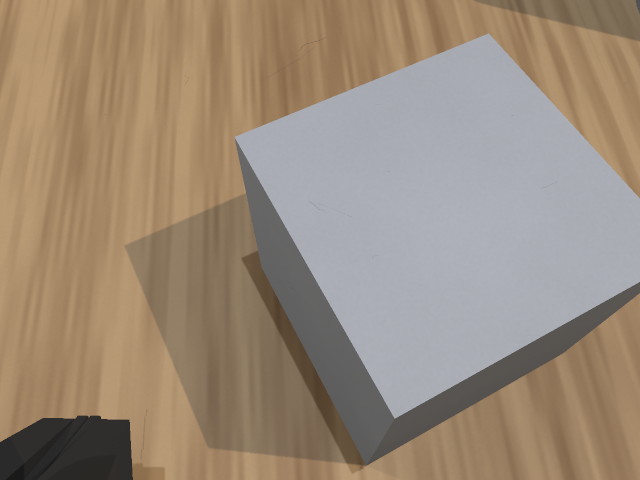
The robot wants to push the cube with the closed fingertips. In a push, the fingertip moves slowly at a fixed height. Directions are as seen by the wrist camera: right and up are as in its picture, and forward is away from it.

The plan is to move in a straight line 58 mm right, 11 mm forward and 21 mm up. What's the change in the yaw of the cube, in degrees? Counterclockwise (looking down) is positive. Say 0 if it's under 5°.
17

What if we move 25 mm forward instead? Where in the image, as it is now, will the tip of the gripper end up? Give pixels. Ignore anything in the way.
(135, 416)

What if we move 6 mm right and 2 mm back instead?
(118, 462)
